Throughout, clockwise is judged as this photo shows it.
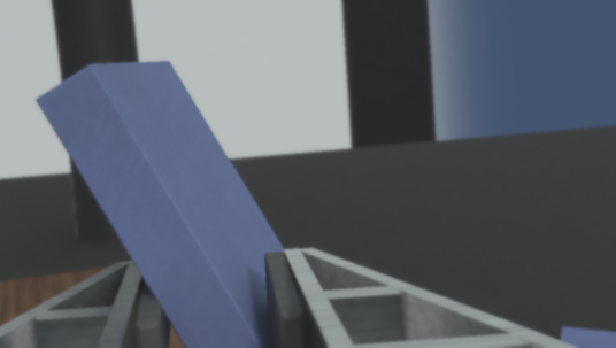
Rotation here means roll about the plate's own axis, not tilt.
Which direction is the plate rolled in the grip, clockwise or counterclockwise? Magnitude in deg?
27 deg counterclockwise
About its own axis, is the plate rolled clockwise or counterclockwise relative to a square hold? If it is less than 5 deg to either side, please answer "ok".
Counterclockwise
